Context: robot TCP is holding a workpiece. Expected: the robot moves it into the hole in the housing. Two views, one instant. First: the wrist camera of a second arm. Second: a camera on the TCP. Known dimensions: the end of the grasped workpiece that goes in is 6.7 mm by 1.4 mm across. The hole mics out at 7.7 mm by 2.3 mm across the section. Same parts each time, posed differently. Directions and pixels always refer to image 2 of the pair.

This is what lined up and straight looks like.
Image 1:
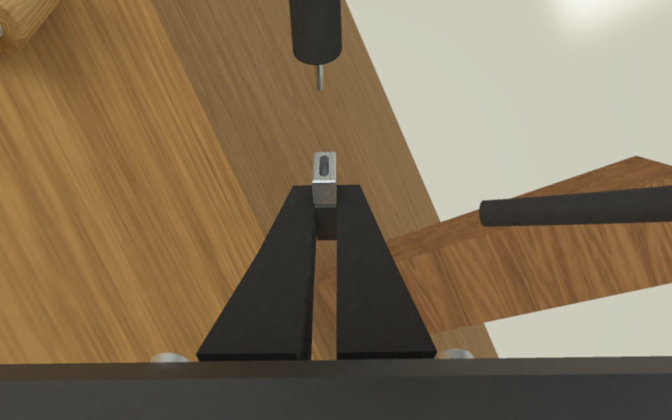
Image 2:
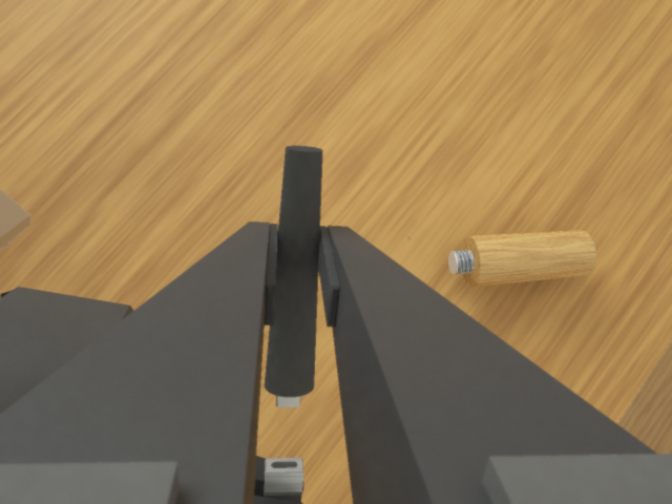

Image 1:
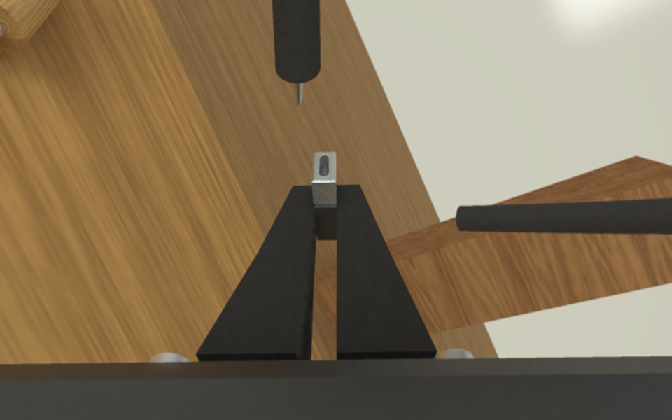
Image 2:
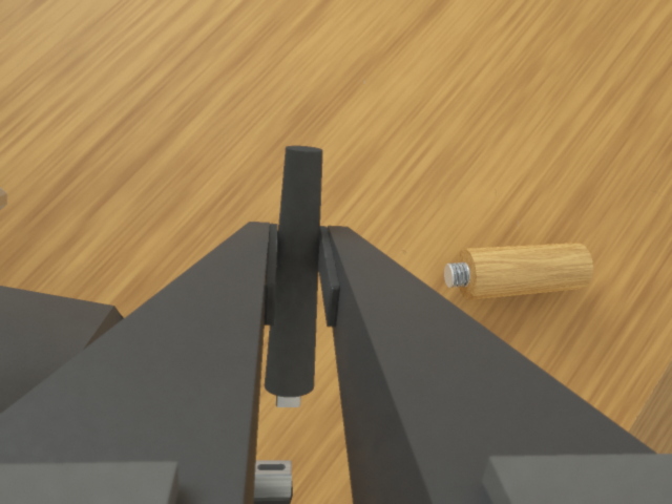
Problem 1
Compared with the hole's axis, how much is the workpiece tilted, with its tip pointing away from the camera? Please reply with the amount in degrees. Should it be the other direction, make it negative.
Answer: 4

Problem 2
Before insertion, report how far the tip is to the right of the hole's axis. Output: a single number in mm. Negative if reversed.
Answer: 3.5

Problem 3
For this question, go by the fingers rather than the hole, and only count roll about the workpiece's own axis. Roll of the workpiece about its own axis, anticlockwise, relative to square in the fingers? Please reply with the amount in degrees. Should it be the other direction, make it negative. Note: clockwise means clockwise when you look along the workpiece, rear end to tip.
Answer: 0
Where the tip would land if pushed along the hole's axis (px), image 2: [285, 454]

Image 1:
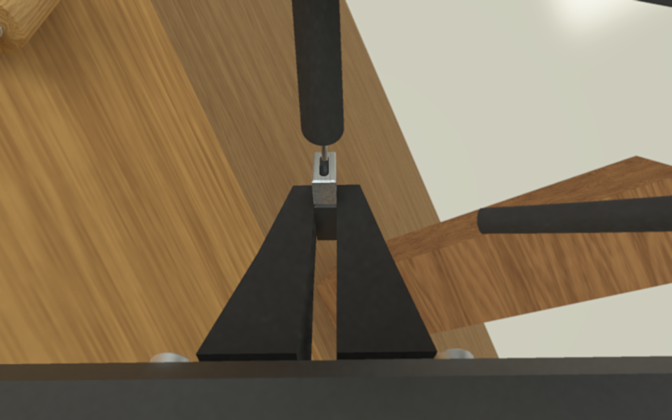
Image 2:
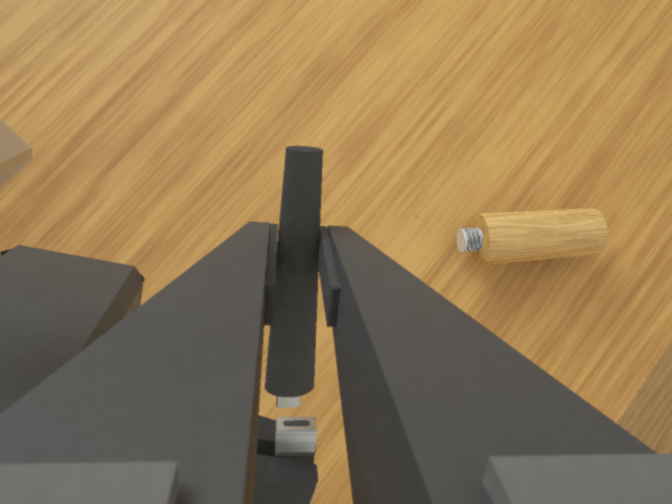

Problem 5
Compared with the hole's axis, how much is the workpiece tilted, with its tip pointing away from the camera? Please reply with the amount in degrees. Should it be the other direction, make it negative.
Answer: 0

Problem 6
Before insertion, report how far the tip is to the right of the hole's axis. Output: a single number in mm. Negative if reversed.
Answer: -2.6

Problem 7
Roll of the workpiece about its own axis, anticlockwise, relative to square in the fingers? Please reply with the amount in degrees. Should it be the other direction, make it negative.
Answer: 6
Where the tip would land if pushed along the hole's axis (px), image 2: [287, 424]

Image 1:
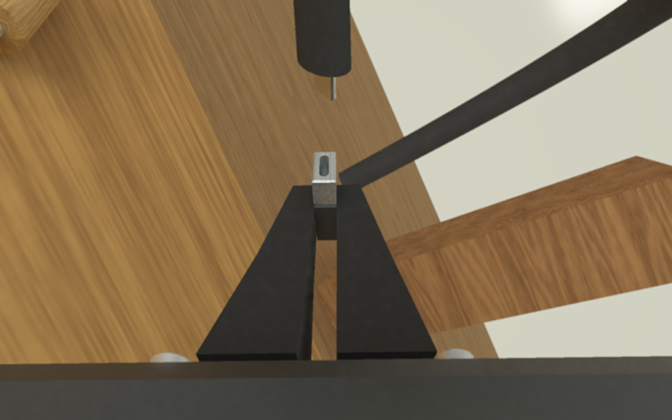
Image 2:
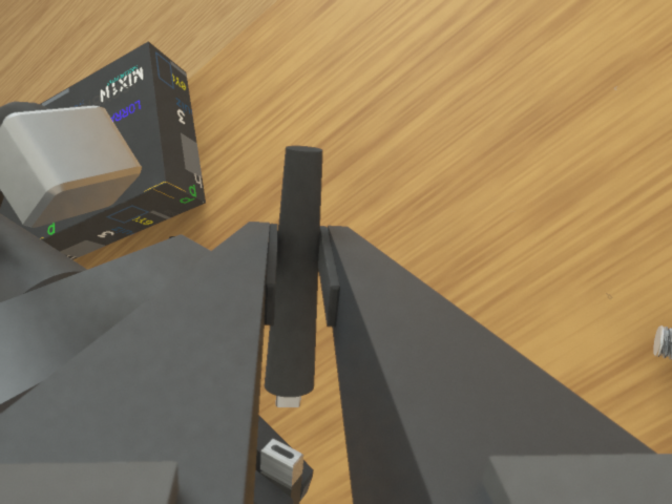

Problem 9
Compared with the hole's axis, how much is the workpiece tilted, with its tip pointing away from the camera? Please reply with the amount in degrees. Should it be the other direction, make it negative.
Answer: 0

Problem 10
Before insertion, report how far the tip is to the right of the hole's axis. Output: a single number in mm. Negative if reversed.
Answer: 0.8

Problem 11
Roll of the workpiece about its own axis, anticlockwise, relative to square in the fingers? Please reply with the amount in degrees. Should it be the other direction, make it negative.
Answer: 0
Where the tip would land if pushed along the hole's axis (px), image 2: [284, 456]

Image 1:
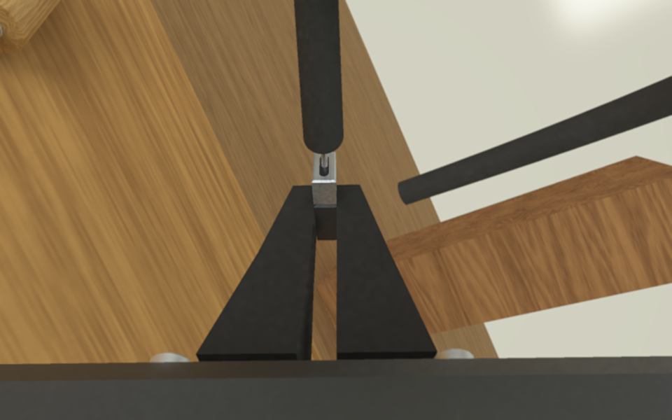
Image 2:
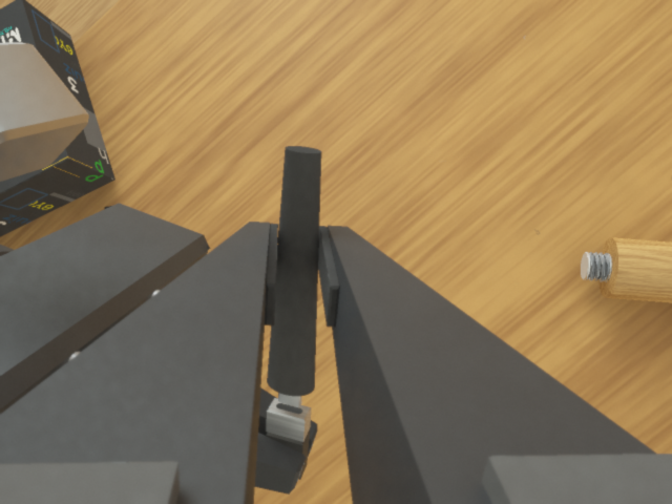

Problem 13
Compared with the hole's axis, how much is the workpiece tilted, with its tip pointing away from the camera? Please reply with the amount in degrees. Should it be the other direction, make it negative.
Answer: 0

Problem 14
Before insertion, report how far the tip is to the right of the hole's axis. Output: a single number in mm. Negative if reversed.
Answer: 0.0

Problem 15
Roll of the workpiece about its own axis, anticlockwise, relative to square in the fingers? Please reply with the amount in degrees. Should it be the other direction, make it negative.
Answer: -21
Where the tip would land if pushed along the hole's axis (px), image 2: [289, 409]

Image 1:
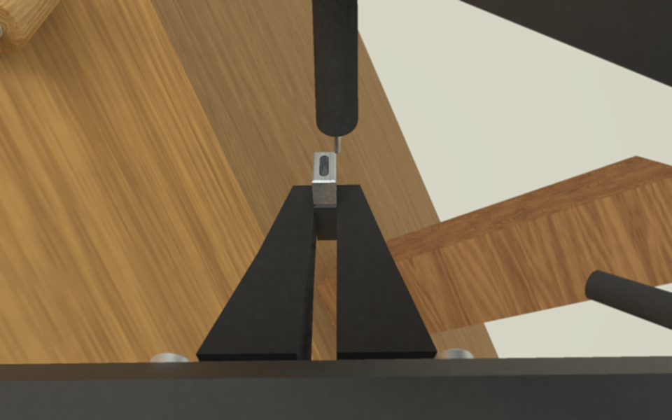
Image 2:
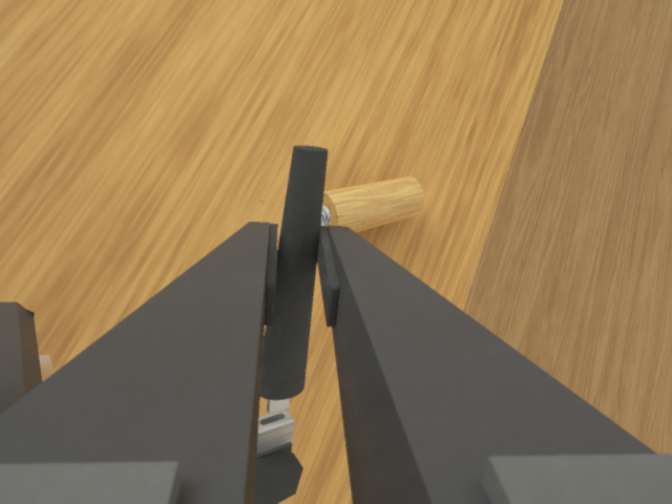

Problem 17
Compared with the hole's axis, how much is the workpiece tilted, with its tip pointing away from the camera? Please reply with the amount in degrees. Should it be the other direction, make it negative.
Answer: -1

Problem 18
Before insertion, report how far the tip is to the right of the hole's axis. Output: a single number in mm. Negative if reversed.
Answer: 1.3

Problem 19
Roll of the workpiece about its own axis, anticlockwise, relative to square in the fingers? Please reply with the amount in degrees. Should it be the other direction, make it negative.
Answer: 24
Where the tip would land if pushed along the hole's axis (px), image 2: [276, 427]
